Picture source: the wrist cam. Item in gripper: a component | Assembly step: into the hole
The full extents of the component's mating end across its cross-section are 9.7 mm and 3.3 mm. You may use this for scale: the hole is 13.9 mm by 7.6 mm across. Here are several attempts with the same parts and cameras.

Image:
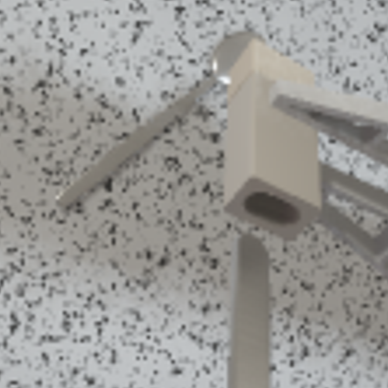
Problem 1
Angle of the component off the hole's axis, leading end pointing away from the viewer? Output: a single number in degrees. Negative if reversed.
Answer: 0
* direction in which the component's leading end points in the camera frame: [-0.01, -0.81, 0.58]

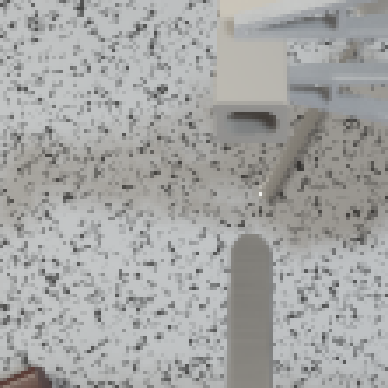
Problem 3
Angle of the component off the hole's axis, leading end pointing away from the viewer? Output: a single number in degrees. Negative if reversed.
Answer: 0
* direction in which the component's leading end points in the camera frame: [-0.01, -0.81, 0.58]

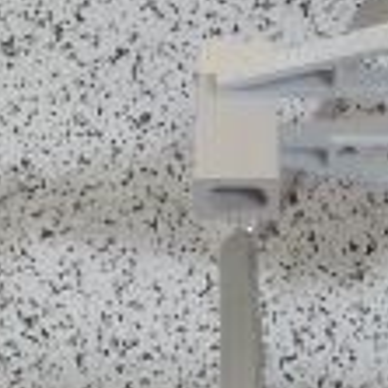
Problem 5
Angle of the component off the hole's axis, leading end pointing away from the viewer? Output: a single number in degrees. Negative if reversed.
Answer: 0
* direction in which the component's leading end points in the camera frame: [-0.05, -0.82, 0.57]

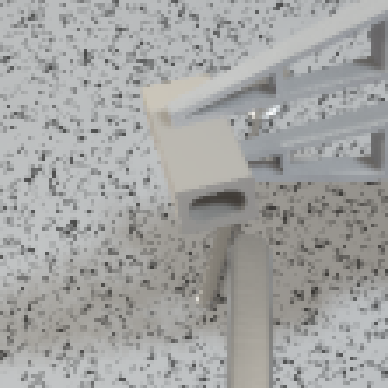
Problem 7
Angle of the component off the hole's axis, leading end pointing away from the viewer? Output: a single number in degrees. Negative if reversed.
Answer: -4
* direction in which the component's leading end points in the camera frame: [-0.01, -0.81, 0.58]

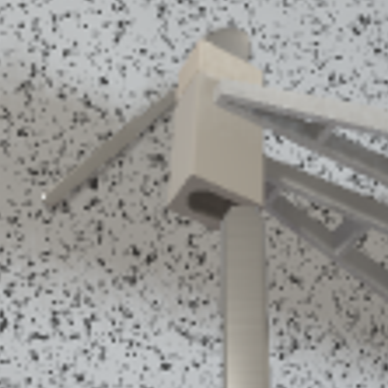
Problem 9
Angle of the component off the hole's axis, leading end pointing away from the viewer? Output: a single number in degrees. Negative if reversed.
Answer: -8
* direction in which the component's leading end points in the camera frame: [-0.03, -0.89, 0.46]

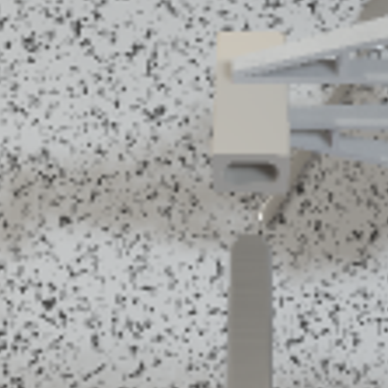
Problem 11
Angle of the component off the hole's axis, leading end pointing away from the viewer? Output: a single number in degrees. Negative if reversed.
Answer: 0
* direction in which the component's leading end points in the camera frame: [-0.01, -0.81, 0.58]

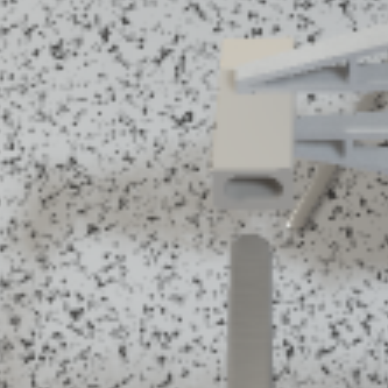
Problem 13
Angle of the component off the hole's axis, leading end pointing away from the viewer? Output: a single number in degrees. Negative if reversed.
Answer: 0
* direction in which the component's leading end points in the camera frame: [-0.01, -0.81, 0.58]

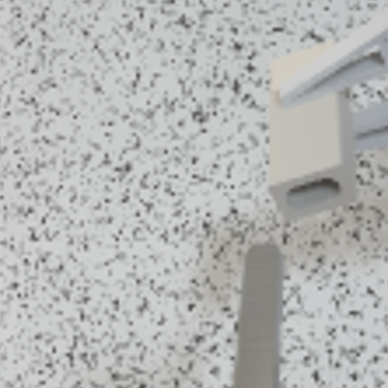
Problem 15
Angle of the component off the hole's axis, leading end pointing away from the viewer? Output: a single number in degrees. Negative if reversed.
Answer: 1
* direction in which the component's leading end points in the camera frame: [0.04, -0.79, 0.61]
